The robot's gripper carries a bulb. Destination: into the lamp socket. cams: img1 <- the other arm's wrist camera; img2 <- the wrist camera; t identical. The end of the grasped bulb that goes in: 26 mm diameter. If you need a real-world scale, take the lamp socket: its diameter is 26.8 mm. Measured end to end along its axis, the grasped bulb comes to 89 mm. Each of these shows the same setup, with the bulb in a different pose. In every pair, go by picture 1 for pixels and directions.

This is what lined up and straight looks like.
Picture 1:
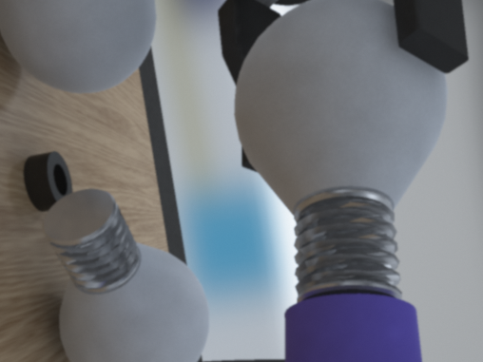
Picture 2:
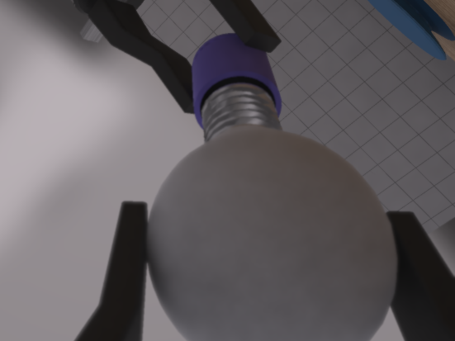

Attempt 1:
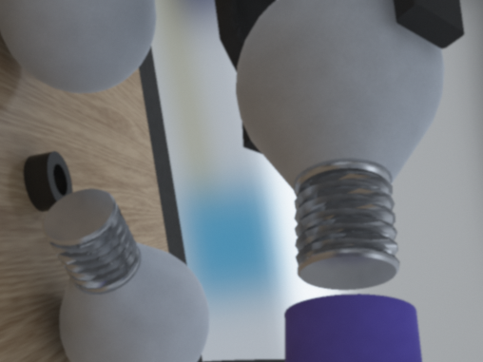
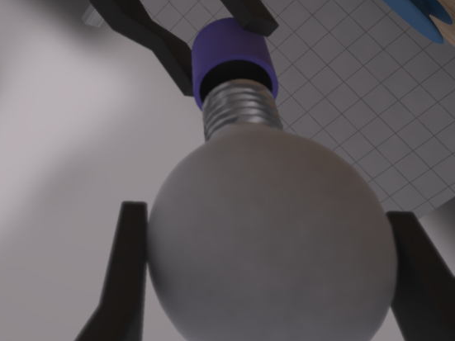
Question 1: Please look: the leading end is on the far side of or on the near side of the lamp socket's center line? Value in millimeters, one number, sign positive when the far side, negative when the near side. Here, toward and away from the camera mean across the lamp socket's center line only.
0.3

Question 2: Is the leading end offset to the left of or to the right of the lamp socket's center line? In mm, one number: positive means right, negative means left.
0.2

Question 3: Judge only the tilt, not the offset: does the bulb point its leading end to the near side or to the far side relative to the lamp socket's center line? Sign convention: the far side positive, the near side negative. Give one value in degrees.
0

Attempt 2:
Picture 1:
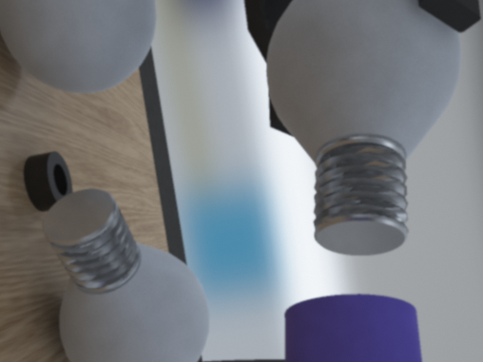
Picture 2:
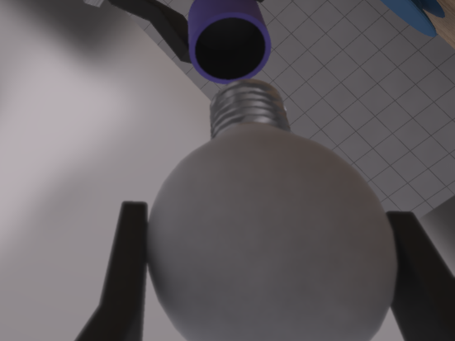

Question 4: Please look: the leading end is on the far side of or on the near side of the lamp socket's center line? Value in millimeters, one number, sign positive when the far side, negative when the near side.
10.5

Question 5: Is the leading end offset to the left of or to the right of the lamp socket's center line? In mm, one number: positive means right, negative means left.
4.0

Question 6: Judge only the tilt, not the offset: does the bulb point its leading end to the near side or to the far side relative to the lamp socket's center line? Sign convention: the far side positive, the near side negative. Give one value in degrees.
0
